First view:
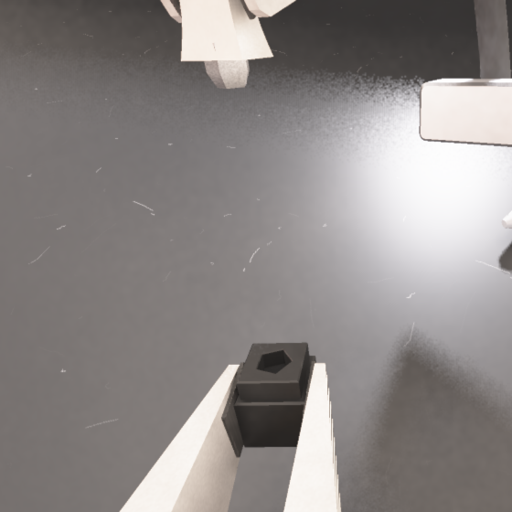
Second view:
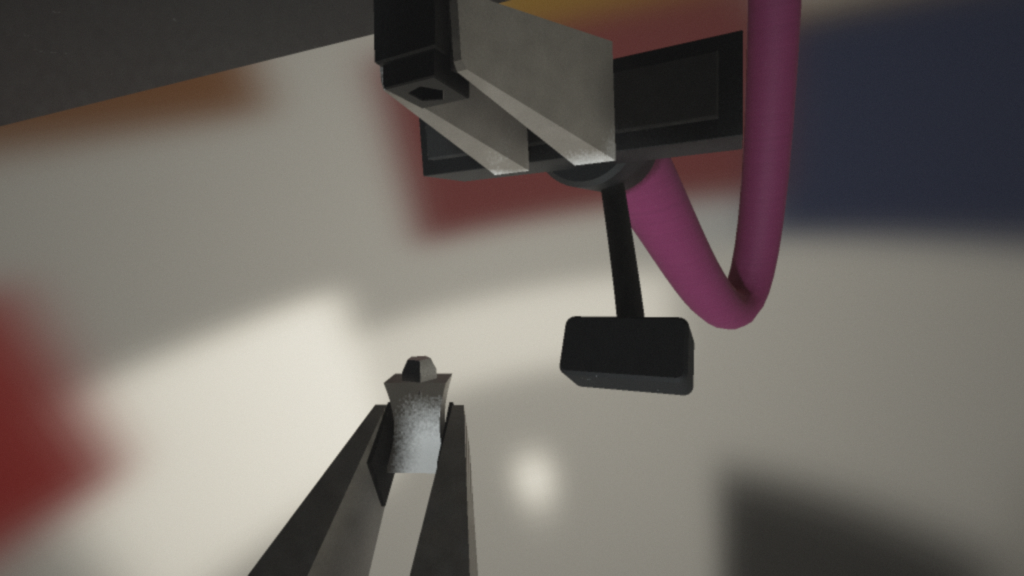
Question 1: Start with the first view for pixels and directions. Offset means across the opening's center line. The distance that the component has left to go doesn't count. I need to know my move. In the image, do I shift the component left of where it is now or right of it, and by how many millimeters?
Left of it, 1.9 mm

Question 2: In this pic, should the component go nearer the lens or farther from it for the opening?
Nearer

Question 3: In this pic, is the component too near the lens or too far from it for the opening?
Too far

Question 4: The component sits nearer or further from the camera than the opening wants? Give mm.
Further, 4.8 mm.
